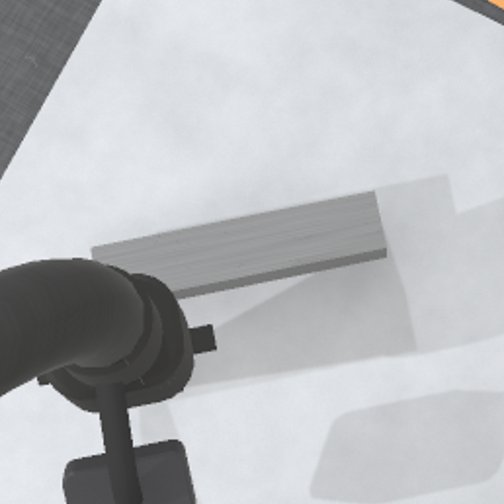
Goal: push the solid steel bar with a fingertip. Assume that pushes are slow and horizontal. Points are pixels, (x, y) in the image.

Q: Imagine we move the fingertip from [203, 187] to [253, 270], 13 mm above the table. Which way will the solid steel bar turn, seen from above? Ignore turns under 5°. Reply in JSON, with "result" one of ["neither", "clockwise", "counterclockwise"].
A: {"result": "neither"}

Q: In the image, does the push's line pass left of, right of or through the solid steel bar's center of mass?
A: Through it

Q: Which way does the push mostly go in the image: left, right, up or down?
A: down
